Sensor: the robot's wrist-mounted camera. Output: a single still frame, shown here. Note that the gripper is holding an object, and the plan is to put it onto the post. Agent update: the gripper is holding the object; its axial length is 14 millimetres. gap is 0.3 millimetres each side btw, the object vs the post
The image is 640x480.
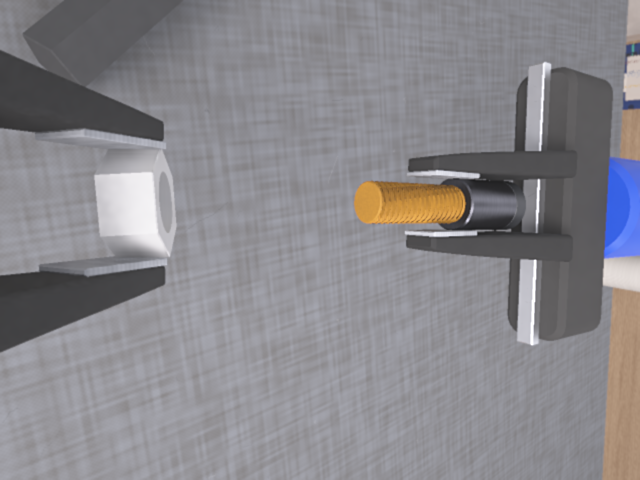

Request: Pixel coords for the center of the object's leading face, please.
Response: (165, 202)
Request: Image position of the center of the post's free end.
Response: (366, 202)
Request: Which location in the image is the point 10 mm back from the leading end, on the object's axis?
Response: (127, 204)
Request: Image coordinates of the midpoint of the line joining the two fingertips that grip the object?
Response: (144, 203)
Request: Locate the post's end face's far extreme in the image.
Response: (354, 202)
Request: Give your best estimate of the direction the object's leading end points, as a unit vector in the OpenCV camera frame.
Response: [0.99, -0.06, 0.10]
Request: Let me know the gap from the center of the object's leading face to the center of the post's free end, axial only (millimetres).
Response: 74.4 mm
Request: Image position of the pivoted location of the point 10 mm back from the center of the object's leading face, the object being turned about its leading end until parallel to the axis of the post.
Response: (127, 201)
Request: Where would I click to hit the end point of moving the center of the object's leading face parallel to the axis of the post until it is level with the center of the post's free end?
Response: (375, 206)
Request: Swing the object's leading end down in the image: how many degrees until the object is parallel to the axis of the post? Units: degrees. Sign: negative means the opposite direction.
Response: 4
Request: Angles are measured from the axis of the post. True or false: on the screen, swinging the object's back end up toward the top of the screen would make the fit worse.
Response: False
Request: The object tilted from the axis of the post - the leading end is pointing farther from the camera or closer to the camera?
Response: Closer
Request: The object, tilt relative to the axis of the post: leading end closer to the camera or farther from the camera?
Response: Closer
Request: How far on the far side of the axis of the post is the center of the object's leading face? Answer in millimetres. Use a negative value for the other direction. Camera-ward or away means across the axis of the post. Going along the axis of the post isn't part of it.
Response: -5.0
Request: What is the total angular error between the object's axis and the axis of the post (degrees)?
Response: 29°
